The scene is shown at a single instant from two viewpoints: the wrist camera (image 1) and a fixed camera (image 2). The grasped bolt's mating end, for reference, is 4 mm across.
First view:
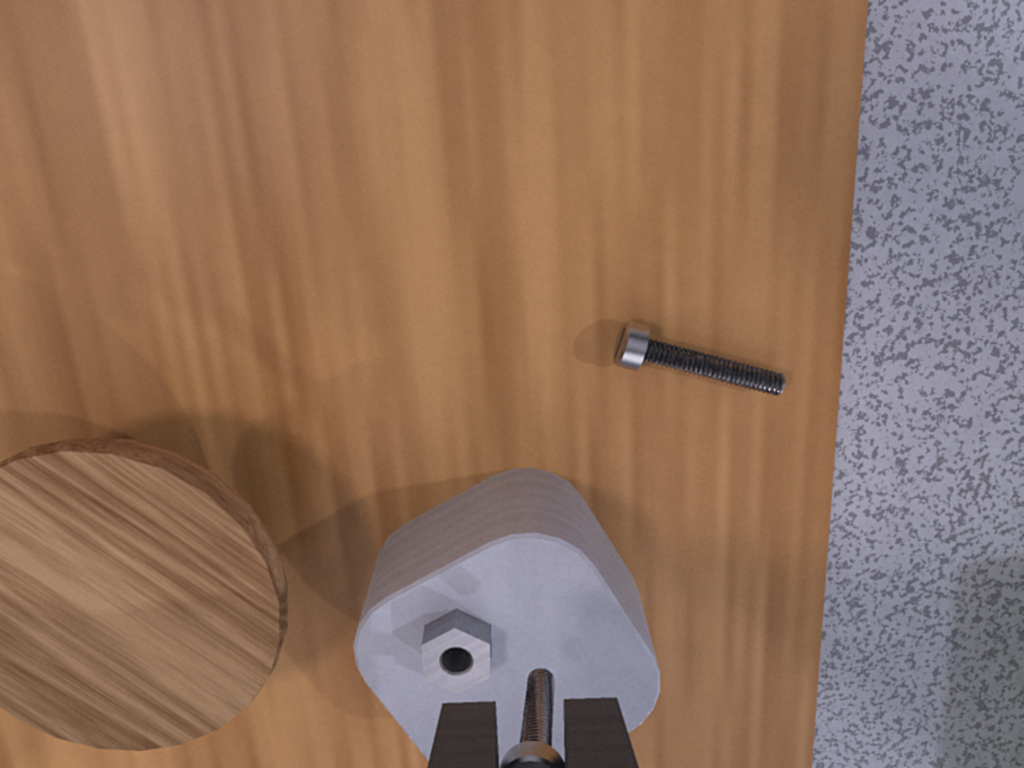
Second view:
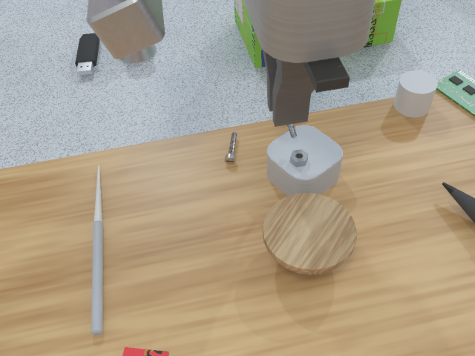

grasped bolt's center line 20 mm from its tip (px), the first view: [534, 754]
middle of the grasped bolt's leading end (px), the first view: [541, 680]
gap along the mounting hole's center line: 5 mm
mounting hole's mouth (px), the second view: [299, 155]
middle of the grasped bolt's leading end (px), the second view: [293, 136]
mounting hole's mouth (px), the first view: [456, 661]
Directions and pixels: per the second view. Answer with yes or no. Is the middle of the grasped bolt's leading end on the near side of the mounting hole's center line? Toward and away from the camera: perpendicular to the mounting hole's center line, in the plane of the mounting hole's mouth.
no
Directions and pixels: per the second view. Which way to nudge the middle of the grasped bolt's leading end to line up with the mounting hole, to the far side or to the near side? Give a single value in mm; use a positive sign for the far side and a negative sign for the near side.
-12
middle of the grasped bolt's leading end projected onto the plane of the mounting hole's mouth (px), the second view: [293, 141]
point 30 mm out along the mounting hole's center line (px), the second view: [301, 120]
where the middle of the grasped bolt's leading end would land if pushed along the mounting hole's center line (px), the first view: [539, 656]
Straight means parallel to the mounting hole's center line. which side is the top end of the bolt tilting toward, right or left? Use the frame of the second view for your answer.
left
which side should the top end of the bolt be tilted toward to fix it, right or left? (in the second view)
right
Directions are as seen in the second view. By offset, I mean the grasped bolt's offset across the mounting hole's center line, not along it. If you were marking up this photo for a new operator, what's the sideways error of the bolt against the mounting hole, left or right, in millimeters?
Left, 4 mm
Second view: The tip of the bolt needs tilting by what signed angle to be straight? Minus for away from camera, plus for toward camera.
+8°
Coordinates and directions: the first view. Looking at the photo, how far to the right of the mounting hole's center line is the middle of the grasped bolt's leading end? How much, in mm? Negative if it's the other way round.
12
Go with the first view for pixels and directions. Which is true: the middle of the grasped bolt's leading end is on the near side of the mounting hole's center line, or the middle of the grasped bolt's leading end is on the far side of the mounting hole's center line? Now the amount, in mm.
near side, 1 mm
